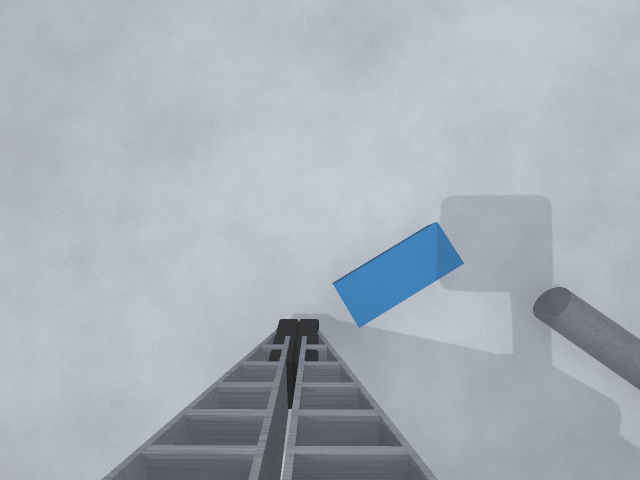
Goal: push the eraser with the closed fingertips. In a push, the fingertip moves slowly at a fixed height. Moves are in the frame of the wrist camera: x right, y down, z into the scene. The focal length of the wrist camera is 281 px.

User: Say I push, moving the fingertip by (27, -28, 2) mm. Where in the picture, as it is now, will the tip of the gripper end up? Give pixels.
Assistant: (360, 275)

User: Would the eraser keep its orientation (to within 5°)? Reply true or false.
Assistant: false
